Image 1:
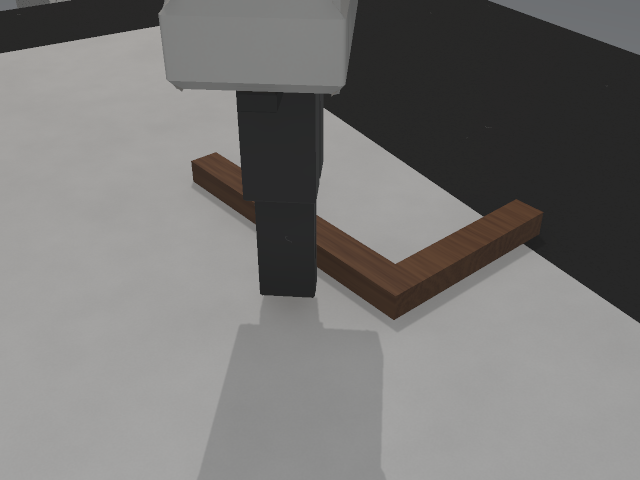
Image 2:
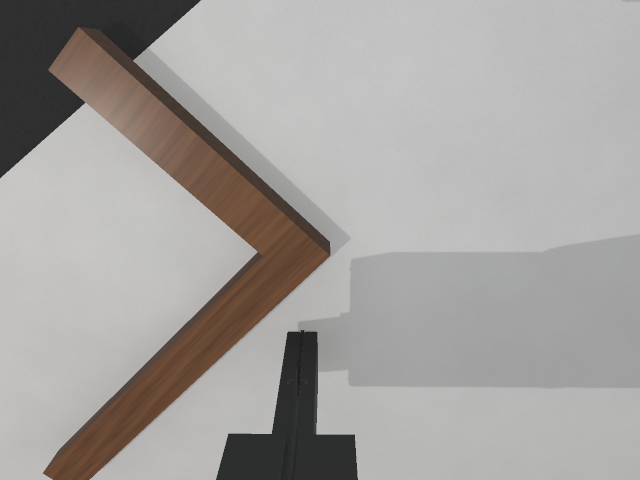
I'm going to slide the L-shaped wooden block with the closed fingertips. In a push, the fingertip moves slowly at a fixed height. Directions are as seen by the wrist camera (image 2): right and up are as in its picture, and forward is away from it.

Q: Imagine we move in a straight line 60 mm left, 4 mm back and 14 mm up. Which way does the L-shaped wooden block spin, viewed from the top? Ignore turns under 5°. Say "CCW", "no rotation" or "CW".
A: CW

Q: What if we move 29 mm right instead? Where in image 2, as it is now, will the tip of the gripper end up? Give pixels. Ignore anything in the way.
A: (380, 355)

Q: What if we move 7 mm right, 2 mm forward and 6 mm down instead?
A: (321, 369)
